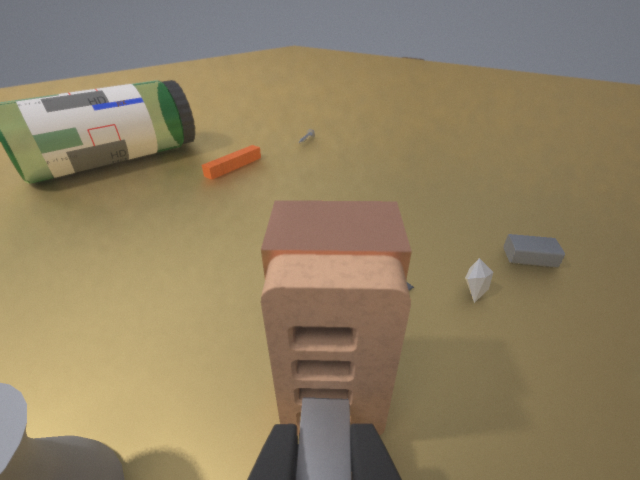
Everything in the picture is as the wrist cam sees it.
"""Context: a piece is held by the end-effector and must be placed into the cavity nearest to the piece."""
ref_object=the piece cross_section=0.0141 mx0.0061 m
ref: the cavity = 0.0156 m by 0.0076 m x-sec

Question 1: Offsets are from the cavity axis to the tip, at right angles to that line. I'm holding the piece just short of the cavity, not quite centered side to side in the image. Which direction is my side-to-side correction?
Leftward.
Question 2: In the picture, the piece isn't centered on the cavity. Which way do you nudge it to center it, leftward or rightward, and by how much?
Leftward, 0.9 mm
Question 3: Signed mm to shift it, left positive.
0.9 mm
